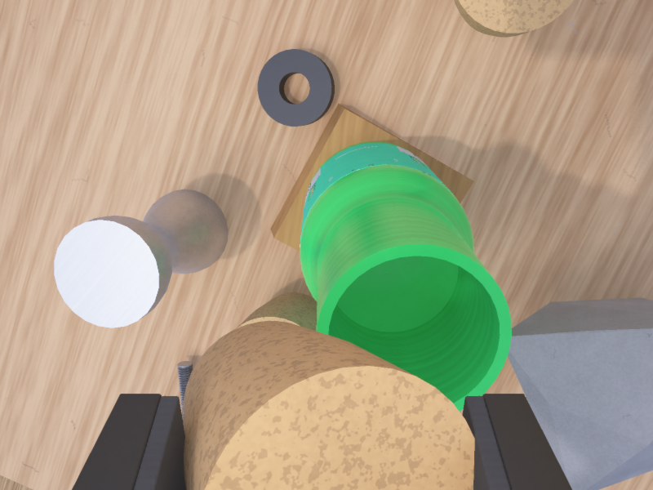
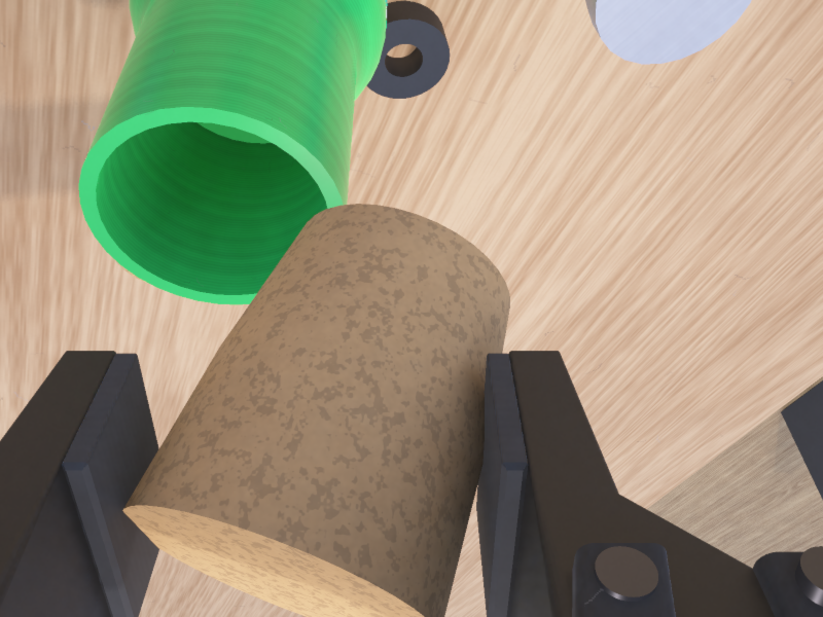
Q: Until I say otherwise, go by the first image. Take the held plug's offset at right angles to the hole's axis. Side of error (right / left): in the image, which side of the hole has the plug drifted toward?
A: Left
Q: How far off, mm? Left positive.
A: 27.8 mm
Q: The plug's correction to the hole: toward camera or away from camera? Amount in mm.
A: Toward camera, 2.4 mm.
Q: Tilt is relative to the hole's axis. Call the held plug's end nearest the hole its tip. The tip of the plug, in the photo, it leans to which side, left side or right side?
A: left
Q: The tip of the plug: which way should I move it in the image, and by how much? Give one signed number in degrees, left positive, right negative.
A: -20°
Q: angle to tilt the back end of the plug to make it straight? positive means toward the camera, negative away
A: -9°
